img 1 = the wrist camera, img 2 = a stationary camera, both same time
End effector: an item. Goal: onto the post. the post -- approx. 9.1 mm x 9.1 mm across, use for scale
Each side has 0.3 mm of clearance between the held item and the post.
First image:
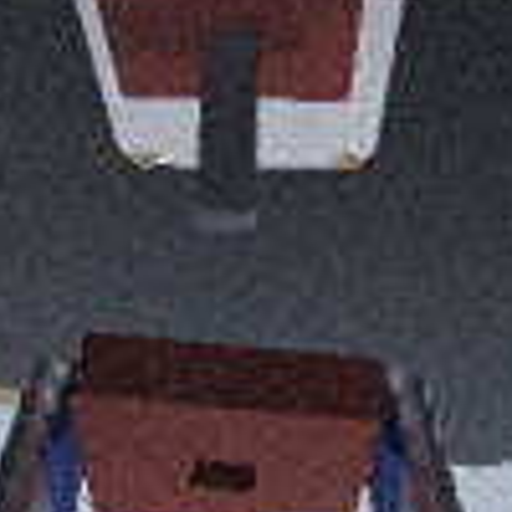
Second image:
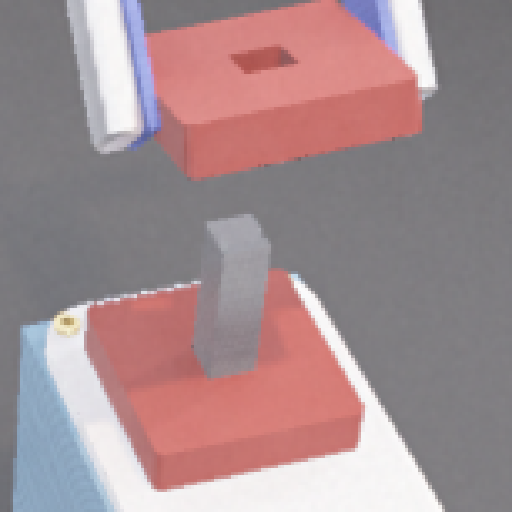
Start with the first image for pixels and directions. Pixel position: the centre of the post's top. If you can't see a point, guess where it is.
(226, 222)
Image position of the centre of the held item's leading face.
(228, 415)
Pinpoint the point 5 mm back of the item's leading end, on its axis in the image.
(225, 445)
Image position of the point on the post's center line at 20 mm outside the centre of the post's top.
(222, 348)
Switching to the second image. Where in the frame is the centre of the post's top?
(238, 230)
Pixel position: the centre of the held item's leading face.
(267, 112)
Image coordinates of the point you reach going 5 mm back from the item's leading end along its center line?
(265, 85)
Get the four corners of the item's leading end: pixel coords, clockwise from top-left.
(117, 94), (337, 49), (426, 132), (189, 182)
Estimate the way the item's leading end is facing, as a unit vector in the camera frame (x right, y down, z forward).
[0.10, 0.91, 0.40]
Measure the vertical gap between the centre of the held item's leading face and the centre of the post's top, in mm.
29 mm
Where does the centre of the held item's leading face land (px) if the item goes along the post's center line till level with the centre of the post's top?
(251, 242)
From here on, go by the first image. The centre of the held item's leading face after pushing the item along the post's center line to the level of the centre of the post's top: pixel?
(233, 230)
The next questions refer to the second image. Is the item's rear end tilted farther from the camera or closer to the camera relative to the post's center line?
farther
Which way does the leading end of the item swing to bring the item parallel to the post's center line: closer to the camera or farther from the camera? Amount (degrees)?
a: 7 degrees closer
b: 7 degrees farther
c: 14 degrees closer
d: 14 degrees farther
d
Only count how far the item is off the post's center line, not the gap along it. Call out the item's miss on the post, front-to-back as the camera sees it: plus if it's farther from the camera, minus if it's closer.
-3 mm
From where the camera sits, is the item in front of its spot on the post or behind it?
in front
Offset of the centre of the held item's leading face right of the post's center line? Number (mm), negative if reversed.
+3
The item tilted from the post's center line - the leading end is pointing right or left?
right
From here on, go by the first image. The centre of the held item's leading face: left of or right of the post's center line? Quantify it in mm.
right, 1 mm
